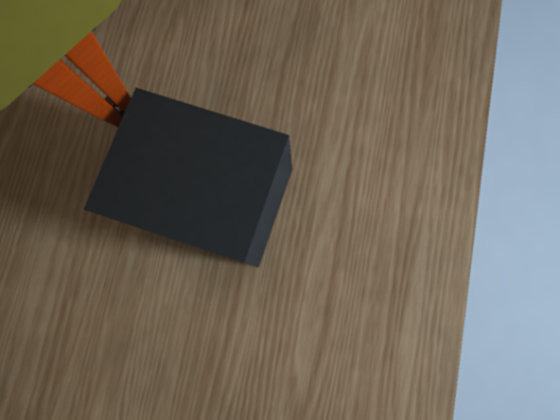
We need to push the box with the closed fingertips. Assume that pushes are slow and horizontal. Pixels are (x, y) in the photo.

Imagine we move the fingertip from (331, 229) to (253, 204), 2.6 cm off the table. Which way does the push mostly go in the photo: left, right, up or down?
left

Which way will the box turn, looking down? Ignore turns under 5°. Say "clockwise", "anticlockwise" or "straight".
straight
